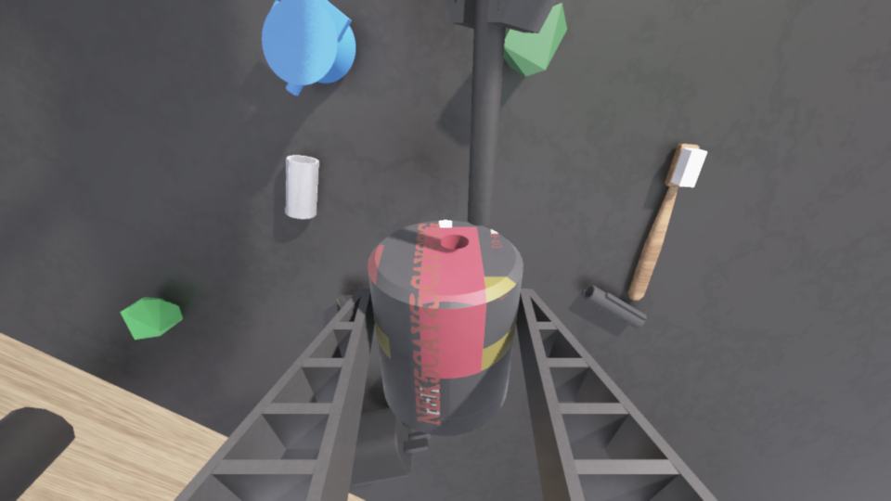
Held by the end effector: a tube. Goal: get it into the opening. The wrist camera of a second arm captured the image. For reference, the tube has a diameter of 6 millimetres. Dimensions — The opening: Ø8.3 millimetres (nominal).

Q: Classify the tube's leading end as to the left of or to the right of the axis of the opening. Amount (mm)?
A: 6.4 mm right

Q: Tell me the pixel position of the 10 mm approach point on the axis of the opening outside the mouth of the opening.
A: (455, 209)

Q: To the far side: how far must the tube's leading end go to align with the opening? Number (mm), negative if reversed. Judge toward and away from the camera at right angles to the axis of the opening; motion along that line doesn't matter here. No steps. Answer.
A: 7.2

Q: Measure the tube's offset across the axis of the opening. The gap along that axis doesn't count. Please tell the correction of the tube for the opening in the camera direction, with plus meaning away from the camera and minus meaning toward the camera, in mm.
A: +7.2 mm

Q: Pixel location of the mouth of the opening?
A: (454, 241)

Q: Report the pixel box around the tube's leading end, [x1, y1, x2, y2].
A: [467, 215, 491, 225]

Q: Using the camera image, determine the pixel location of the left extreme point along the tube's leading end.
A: (467, 220)

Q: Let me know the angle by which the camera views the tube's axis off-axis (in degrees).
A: 63

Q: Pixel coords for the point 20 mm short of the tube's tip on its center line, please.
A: (483, 138)

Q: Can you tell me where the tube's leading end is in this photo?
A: (479, 220)

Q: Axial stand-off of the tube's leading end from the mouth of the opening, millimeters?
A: 10.5 mm

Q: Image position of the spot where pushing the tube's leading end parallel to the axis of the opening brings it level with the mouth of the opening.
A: (477, 256)
